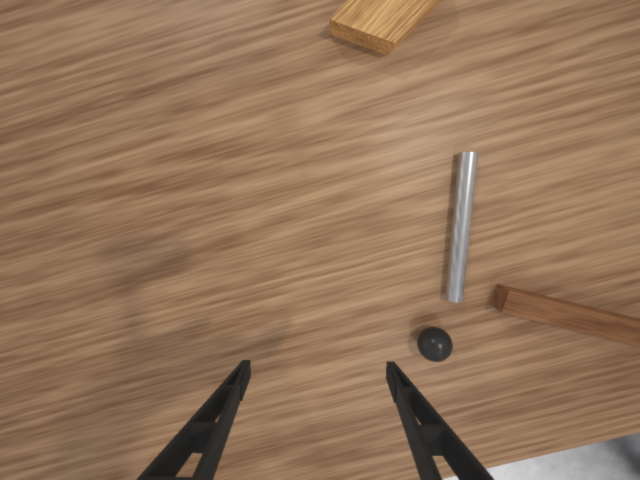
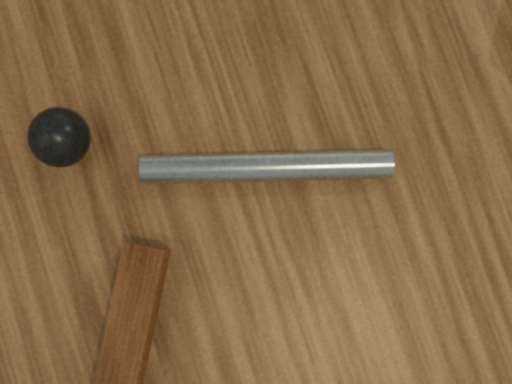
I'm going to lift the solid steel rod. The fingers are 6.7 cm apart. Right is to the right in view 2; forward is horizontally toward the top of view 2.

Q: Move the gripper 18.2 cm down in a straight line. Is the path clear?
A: No
